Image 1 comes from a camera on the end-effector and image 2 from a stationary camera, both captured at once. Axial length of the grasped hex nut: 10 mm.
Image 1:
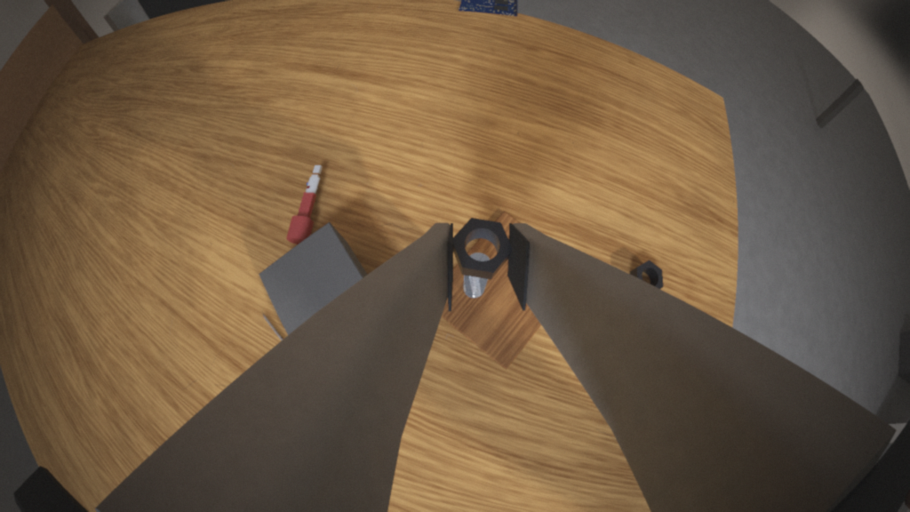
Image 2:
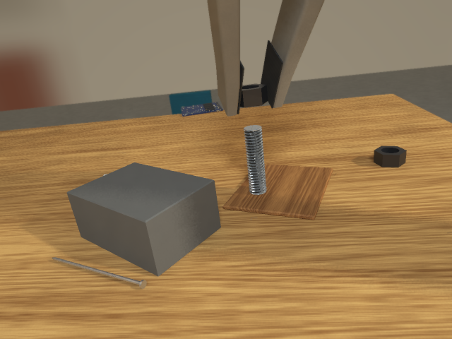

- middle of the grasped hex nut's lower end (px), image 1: (480, 253)
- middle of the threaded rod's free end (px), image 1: (478, 264)
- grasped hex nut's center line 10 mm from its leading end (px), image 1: (482, 244)
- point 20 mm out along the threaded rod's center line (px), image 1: (481, 249)
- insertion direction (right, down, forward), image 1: [0.00, 0.31, 0.95]
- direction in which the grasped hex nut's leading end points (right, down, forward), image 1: [0.00, 0.31, 0.95]
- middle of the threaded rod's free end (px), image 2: (252, 127)
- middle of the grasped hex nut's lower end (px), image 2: (250, 103)
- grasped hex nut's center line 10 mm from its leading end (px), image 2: (249, 87)
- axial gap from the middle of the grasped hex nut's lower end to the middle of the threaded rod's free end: 15.3 mm
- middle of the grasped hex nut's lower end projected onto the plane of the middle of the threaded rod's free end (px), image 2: (252, 127)
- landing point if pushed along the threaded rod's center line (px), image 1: (478, 264)
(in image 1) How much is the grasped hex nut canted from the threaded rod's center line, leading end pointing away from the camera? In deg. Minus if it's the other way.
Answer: 0
